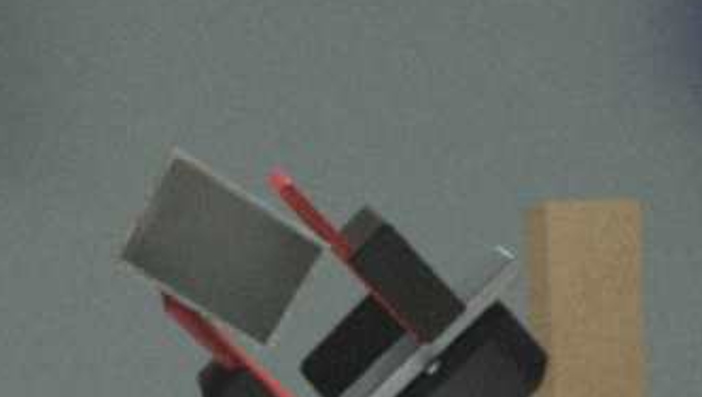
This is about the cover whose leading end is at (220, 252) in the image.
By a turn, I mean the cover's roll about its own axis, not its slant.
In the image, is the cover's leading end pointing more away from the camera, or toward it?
Toward
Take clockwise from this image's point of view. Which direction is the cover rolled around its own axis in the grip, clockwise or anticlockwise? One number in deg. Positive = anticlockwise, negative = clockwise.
+14
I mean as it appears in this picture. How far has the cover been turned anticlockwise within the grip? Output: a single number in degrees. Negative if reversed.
+14
